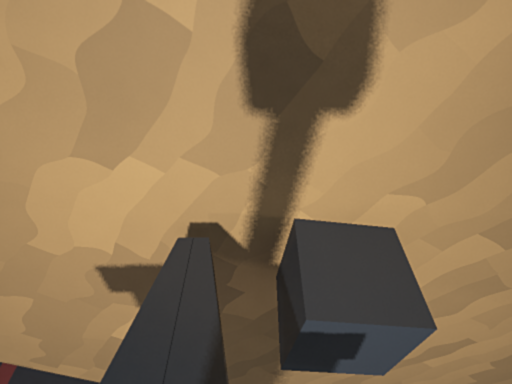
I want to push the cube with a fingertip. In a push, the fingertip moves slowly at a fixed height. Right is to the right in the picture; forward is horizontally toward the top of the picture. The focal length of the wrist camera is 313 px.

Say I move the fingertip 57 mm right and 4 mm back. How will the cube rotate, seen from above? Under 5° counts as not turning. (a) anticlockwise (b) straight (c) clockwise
c

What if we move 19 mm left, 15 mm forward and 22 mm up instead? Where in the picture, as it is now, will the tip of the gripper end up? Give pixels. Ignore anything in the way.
[127, 274]

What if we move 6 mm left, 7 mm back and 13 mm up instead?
[179, 285]

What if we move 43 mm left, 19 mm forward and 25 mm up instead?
[46, 274]

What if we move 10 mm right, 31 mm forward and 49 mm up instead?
[190, 332]

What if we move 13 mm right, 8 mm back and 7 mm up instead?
[226, 275]
